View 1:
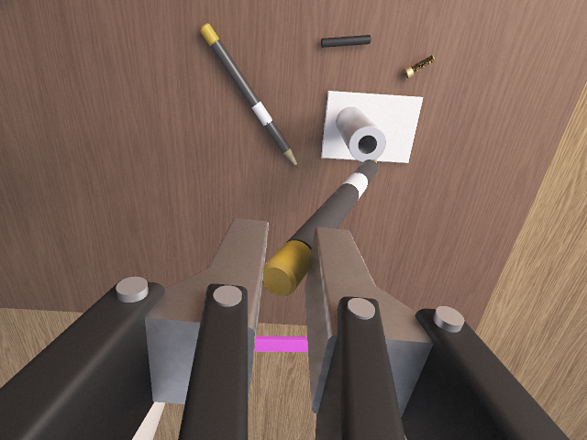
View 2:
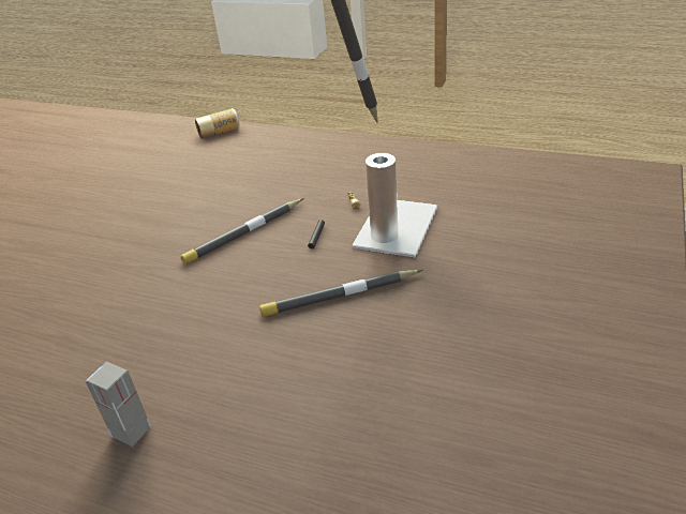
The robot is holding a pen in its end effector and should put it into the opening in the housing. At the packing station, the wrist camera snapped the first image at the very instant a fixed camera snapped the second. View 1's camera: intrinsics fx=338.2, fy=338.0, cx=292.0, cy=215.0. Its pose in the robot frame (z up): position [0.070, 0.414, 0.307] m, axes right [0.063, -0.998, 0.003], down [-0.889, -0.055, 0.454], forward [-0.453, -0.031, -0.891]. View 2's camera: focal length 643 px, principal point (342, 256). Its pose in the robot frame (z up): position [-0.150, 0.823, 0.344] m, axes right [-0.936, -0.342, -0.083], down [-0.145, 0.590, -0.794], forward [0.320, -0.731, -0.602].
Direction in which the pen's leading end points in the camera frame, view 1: [0.38, -0.35, 0.86]
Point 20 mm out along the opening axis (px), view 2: (379, 139)
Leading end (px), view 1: (376, 159)
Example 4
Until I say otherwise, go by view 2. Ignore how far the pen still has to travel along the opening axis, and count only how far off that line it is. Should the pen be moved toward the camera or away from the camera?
away from the camera
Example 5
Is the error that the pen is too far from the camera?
No
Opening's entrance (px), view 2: (380, 160)
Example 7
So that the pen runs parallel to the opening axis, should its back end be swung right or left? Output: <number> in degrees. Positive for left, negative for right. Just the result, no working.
-10.4
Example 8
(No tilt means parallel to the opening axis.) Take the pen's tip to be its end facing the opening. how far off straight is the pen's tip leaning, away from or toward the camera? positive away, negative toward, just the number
+20.7°
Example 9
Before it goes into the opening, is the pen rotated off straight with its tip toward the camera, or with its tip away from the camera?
It's rotated with its tip away from the camera.
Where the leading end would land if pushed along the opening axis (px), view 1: (364, 144)
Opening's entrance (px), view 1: (367, 144)
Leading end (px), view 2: (377, 123)
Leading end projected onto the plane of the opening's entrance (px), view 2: (379, 161)
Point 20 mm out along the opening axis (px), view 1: (373, 152)
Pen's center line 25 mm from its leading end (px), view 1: (368, 169)
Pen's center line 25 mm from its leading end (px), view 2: (370, 101)
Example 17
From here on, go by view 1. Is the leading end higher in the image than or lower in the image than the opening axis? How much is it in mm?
0.3 mm higher
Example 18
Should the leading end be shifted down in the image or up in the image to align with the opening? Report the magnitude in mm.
0.3 mm down
